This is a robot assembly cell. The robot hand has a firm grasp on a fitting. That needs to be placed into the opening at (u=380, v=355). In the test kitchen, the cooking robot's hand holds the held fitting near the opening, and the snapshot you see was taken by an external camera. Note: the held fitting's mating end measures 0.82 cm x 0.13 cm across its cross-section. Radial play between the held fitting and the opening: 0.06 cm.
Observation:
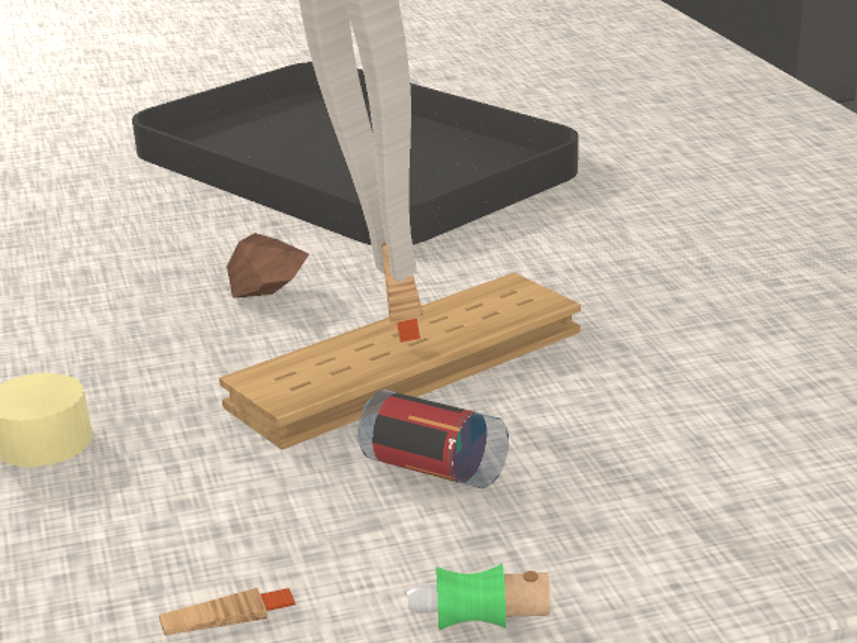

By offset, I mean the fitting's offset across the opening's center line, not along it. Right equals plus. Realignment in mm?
-12 mm

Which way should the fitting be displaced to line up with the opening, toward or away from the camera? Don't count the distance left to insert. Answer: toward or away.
toward

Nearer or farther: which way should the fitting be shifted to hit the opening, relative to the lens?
Nearer

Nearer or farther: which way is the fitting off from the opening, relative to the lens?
Farther

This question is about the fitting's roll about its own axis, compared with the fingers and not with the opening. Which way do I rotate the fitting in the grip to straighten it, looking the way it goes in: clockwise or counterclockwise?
counterclockwise

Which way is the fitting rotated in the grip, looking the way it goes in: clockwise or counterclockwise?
clockwise

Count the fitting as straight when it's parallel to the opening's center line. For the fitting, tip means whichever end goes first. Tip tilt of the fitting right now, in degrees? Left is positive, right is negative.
-6°

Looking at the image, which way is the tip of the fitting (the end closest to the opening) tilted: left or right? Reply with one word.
right

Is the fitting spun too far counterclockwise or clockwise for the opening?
Clockwise
